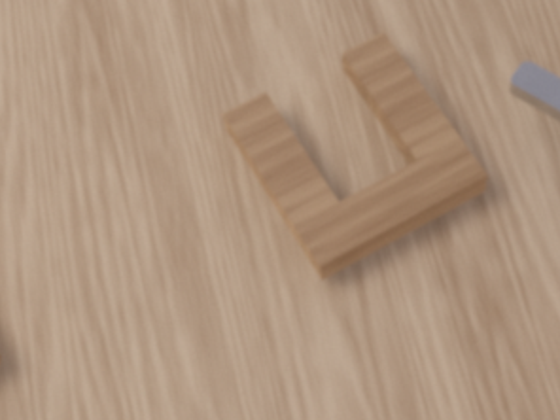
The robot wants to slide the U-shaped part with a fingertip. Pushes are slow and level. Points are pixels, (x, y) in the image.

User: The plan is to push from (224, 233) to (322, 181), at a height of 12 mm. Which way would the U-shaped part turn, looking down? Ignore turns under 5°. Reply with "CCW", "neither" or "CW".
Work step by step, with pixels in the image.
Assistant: In the image, it goes mostly right.
The center of mass is at (360, 162).
The push's line passes through the center of mass.
Pushing right, through the center of mass, slides it with almost no turn.
Answer: neither
